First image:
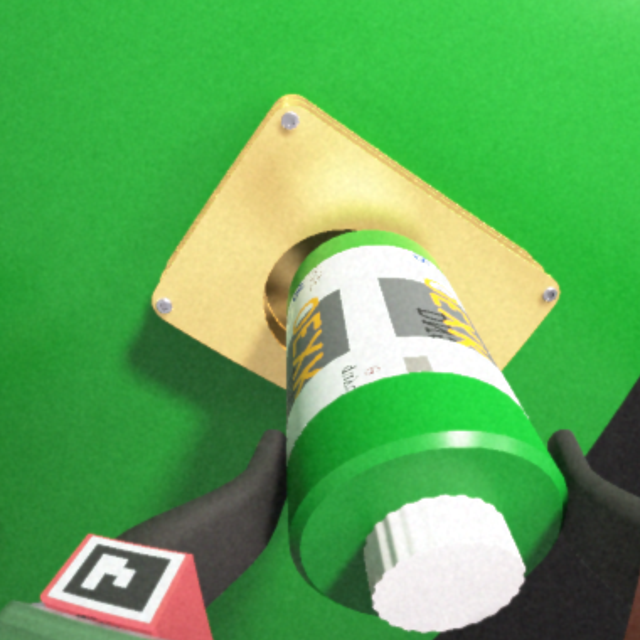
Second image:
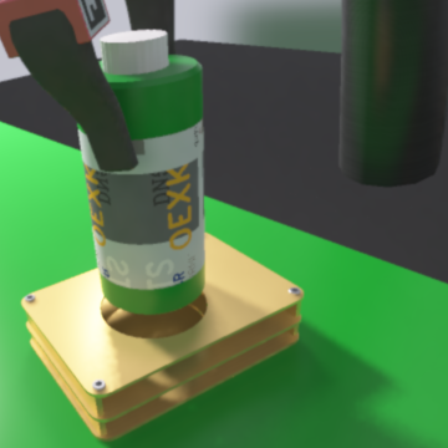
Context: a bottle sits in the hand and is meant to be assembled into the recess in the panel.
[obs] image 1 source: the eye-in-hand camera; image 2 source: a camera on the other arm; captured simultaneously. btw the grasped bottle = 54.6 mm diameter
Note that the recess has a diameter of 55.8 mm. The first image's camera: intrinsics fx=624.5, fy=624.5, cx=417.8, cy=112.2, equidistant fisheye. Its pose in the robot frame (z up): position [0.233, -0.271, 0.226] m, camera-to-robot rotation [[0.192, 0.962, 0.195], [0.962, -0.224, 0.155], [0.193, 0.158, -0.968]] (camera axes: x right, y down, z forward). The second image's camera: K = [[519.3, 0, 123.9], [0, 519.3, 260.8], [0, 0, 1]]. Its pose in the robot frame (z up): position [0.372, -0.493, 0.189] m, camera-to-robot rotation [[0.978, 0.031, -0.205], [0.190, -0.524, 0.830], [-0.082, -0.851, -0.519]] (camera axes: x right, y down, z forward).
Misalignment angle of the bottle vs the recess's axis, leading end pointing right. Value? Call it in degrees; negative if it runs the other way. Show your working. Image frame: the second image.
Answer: Leading end at [153, 285]
50 mm back along its center line: [146, 198]
If it were straight, that would be at [147, 198]
The difference has a component of 1.3 px left
At about 2.1 px/mm, that's 1.3 / 2.1 = 0.6 mm
Its tail end leans asin(0.6 / 50) = 1° that way, so its leading end points right
=> +1
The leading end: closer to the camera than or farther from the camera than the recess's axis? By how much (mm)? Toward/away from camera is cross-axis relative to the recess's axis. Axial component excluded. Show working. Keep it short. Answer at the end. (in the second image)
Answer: The second image: leading end at [153, 285], recess at [153, 303]
The first image: leading end at [367, 302], recess at [343, 303]
Let g be the gap along the axis, d the offset away from the second image's camera, and s the offset to the right in the second image
s ≈ 0.5 mm
In the second image it looks 9.7 mm out along the axis: 0.81 g + 0.59 d = 9.7
In the first image it looks 8.4 mm across the axis (right is positive): 0.97 d + 0.26 s = 8.4
Solving: g = 5.8 mm, d = 8.5 mm
=> Farther, 8.5 mm
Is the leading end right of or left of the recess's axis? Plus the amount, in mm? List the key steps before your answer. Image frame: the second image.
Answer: Leading end at [153, 285], recess at [153, 303]
Gap along the axis ≈ 5.8 mm
Pushed straight in, it lands at [153, 294]
Its miss has a component of 1.0 px right
Scale that way ≈ 1.91 px/mm
Offset = 1.0 / 1.91 = 0.5 mm
=> Right, 0.5 mm
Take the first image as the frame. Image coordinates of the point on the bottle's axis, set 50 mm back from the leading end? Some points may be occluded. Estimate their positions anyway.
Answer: [389, 382]
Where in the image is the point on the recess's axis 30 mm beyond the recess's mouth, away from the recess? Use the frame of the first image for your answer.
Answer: [351, 346]
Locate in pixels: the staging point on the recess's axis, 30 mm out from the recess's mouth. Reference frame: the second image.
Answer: [149, 254]
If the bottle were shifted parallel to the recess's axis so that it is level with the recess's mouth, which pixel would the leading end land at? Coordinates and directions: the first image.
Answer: [365, 295]
